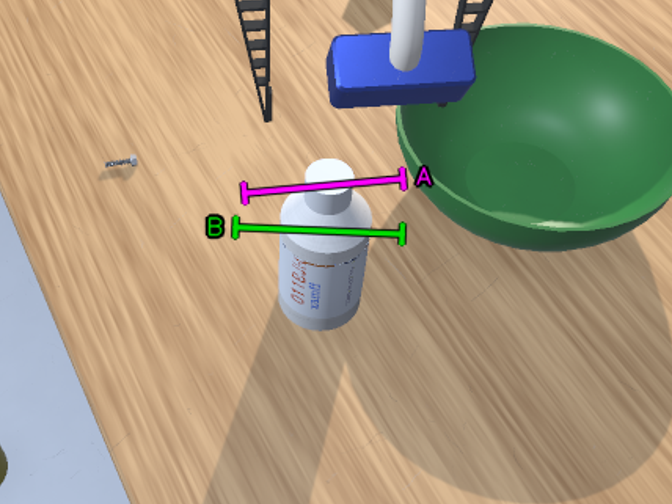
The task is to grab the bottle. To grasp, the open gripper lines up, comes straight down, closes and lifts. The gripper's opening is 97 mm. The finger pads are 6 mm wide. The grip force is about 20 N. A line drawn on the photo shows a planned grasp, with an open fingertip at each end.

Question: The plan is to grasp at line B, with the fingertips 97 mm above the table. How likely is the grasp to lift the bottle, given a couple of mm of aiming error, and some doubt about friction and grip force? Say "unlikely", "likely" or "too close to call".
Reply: unlikely
